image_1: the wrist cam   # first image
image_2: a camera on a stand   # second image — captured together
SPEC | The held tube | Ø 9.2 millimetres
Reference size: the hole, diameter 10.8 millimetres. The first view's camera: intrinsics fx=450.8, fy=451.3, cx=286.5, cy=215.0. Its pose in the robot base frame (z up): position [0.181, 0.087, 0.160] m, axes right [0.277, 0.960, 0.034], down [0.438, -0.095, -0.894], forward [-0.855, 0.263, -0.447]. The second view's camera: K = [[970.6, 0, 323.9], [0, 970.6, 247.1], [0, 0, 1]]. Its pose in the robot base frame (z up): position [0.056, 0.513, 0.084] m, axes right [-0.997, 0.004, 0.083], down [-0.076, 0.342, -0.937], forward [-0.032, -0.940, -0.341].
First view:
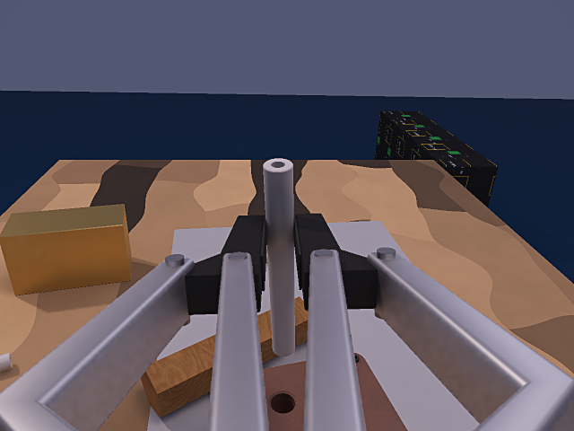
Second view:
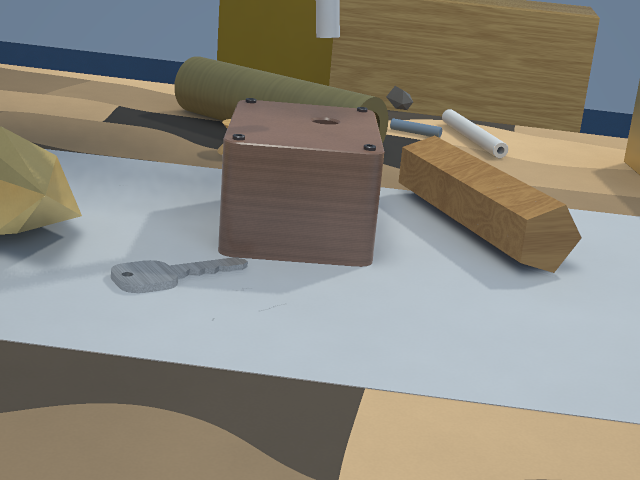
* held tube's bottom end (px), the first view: (283, 347)
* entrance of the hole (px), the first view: (282, 401)
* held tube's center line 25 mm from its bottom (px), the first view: (282, 302)
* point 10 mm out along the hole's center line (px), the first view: (283, 385)
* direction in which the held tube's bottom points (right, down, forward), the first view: [0.02, 0.84, 0.55]
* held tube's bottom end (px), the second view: (328, 37)
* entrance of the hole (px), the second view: (325, 120)
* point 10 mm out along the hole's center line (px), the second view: (327, 96)
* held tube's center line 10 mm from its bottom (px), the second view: (327, 10)
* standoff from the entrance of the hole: 33.0 mm
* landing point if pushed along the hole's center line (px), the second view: (321, 119)
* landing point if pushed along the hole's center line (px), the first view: (281, 405)
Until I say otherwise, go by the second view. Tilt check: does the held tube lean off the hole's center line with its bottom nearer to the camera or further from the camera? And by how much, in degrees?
nearer, 5 degrees
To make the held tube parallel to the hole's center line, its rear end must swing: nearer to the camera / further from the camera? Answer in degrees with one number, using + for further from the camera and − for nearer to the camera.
-5
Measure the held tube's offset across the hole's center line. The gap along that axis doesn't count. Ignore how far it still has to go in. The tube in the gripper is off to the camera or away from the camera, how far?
Away from the camera, 1.1 mm.
